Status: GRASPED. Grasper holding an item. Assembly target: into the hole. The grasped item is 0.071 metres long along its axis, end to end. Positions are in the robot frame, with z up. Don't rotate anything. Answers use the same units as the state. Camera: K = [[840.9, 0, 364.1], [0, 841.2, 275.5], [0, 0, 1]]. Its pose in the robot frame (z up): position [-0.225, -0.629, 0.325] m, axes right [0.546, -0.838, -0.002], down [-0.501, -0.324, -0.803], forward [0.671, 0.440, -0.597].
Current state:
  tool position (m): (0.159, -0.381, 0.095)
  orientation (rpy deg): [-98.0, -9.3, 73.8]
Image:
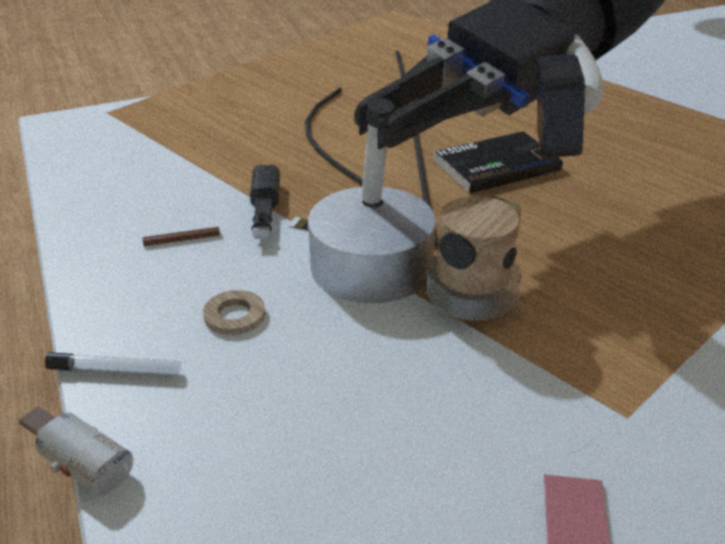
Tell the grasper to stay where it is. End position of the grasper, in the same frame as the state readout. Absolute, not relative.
(0.159, -0.381, 0.095)
